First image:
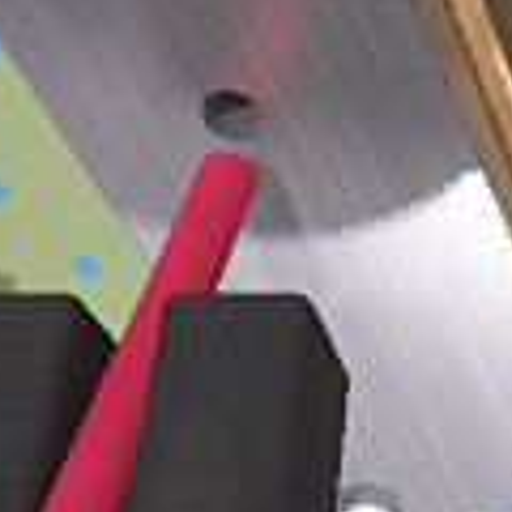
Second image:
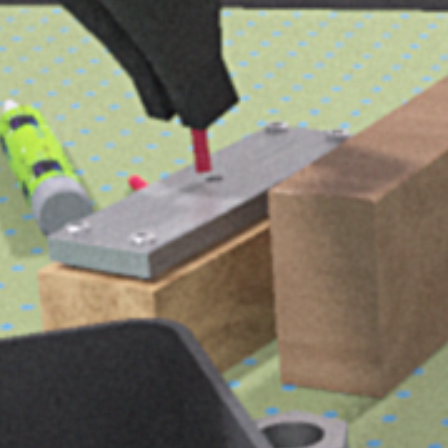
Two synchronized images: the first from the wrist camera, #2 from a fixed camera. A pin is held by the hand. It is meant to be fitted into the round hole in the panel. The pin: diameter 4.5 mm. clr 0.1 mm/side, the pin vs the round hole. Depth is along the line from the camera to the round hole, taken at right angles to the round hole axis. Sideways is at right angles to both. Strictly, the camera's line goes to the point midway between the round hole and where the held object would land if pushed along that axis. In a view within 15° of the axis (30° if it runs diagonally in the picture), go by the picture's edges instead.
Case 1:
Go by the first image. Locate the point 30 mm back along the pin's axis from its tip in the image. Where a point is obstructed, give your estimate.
(96, 490)

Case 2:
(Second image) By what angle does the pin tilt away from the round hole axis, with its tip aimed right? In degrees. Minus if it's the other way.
+3.0

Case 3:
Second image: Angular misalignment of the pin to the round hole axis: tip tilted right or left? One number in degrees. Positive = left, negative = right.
-3.0

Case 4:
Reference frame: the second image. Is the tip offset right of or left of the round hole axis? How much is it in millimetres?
Left, 2.6 mm

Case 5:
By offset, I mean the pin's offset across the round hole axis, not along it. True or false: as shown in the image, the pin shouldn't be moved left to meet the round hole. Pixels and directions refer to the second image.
True

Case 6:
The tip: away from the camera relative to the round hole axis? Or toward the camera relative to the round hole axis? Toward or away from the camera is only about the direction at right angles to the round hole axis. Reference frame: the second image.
Toward

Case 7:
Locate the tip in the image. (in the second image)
(203, 170)

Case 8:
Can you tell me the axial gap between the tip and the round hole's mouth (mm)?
3.2 mm

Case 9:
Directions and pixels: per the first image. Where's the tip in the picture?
(229, 174)

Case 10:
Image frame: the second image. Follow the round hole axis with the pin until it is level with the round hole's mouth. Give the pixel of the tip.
(204, 182)

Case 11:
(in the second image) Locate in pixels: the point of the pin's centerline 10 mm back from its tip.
(199, 134)

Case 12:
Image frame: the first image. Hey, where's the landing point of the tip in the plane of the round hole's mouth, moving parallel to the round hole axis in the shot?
(238, 149)

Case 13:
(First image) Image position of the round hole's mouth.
(232, 116)

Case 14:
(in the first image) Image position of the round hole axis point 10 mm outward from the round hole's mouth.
(201, 196)

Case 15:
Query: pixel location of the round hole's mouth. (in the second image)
(214, 179)

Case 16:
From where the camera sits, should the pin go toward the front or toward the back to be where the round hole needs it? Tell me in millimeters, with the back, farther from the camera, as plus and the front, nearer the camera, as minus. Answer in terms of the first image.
-3.0 mm
